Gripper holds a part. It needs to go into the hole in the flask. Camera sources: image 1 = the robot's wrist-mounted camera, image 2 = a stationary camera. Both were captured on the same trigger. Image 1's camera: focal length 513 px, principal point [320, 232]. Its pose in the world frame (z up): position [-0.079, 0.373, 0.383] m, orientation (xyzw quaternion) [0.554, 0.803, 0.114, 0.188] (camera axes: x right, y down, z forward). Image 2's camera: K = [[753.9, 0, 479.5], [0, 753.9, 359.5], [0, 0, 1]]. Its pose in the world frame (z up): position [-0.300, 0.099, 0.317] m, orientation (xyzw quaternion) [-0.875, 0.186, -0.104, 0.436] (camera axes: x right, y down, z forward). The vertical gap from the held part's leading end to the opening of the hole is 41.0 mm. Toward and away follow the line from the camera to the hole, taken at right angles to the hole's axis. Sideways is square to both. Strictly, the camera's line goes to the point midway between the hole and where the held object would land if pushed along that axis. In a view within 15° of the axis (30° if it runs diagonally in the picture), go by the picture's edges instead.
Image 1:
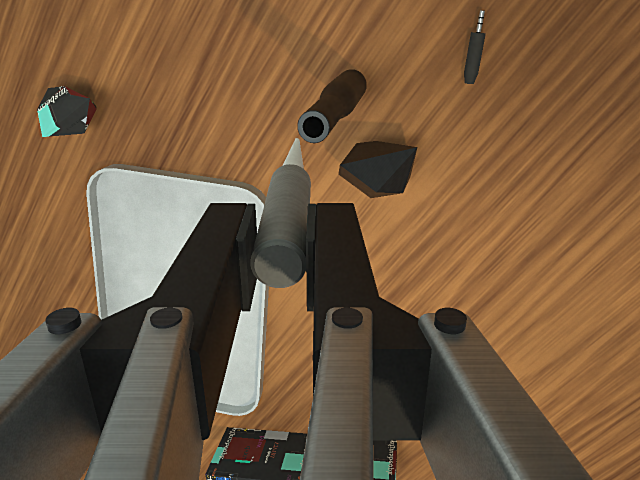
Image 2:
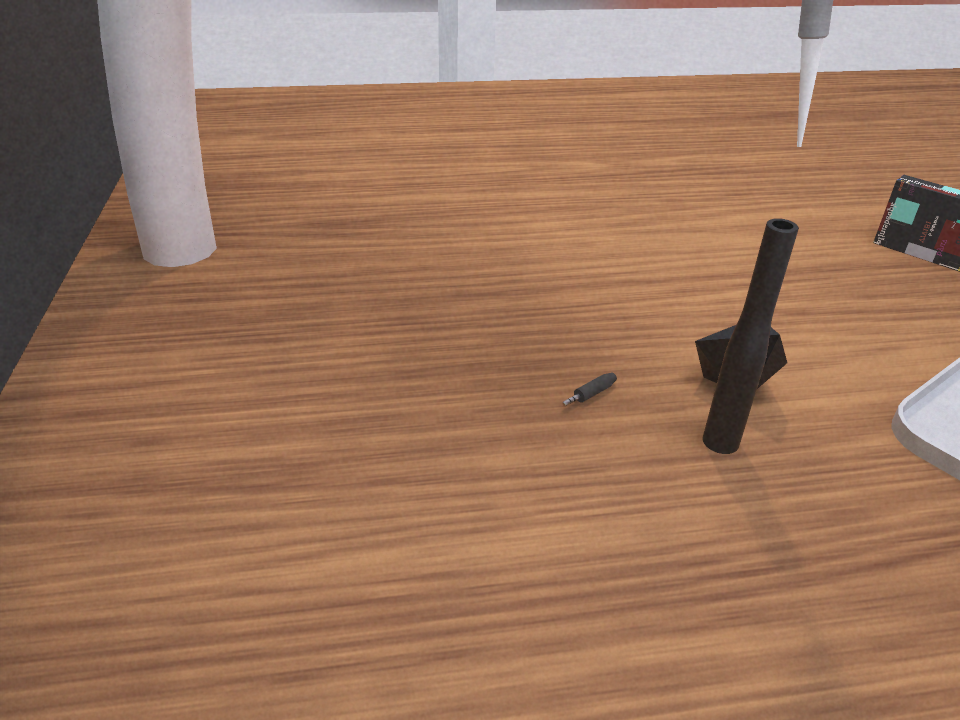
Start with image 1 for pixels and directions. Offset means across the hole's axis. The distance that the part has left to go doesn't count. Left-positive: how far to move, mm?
1.5 mm
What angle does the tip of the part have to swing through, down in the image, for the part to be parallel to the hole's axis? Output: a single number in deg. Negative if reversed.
2.5
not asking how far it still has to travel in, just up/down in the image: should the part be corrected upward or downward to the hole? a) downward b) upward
a
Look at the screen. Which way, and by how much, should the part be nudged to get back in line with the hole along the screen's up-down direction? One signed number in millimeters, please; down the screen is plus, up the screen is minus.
+3.3 mm
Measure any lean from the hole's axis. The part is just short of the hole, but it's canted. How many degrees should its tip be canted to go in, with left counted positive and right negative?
-10.0°
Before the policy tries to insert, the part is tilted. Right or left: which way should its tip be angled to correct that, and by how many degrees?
Right, 10.0 degrees
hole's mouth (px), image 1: [313, 127]
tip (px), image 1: [297, 140]
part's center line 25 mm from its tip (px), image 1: [294, 160]
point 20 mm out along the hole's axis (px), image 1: [304, 136]
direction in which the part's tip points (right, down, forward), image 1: [0.00, -0.44, 0.90]
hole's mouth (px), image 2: [782, 224]
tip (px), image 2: [799, 146]
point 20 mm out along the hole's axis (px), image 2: [793, 187]
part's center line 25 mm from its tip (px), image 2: [806, 90]
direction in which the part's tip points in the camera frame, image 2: [0.07, 0.88, 0.46]
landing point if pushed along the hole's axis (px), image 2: [776, 225]
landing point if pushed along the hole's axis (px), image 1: [316, 120]
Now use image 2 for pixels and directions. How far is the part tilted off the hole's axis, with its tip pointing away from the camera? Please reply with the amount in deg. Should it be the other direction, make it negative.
-6.2
